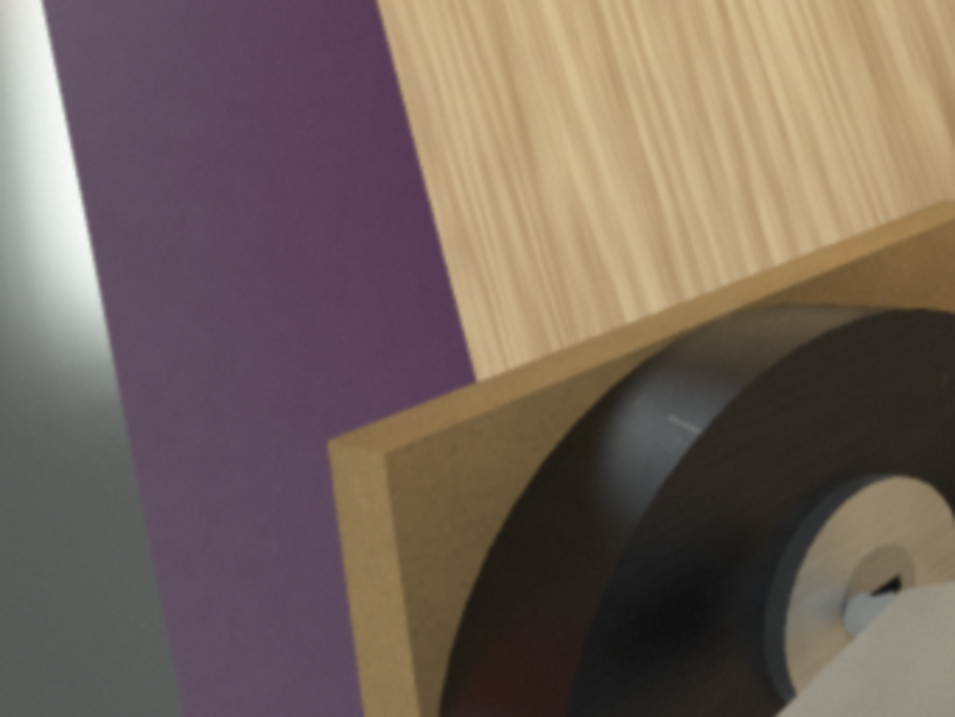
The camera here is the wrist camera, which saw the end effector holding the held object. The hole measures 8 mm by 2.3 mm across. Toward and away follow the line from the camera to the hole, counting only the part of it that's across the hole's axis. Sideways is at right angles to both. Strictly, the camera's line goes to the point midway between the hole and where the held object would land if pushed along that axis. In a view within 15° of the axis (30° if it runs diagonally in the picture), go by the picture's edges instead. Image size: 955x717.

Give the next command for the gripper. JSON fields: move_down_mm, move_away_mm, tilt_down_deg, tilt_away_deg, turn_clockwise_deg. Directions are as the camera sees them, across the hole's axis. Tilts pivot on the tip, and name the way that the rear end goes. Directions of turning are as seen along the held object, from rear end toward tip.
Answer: {"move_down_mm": -1.5, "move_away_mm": 4.1, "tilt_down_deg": -5, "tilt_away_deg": 1, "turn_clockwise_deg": 2}
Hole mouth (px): (879, 595)
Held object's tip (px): (856, 602)
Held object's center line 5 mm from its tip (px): (876, 611)
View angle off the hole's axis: 41°
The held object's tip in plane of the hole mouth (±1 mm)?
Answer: Yes
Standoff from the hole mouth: 0.3 mm
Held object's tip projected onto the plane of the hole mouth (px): (855, 602)
